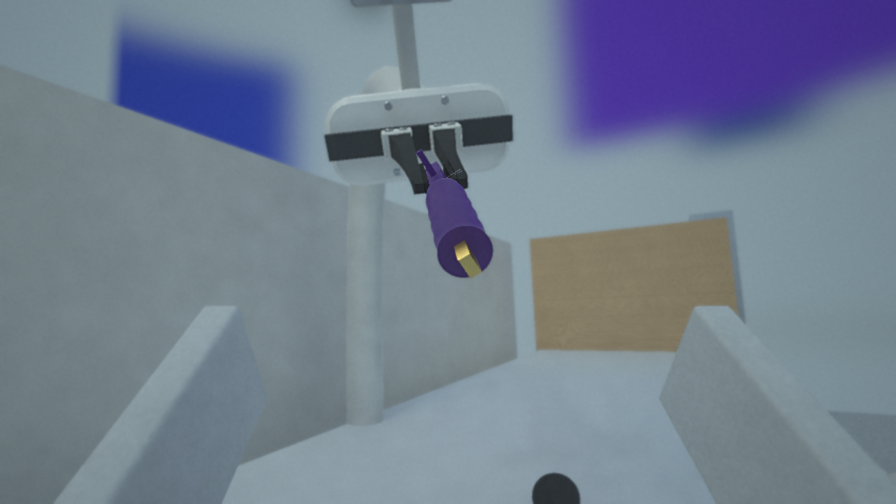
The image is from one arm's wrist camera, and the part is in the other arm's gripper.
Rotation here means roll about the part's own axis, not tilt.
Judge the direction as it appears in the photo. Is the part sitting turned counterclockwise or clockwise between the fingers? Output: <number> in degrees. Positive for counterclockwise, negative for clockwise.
27

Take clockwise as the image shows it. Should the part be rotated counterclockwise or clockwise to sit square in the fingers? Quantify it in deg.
27° clockwise

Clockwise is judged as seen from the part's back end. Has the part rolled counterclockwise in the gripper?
No

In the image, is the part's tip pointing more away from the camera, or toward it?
Toward
